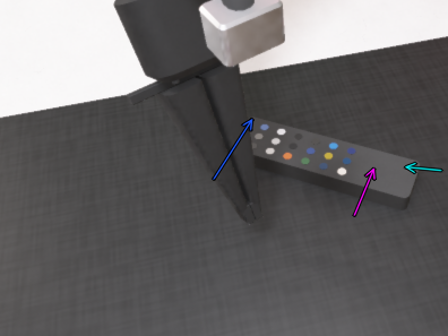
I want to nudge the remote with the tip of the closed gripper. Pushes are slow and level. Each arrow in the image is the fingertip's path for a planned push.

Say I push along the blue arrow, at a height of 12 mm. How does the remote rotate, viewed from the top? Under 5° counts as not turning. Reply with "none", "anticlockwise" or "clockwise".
clockwise
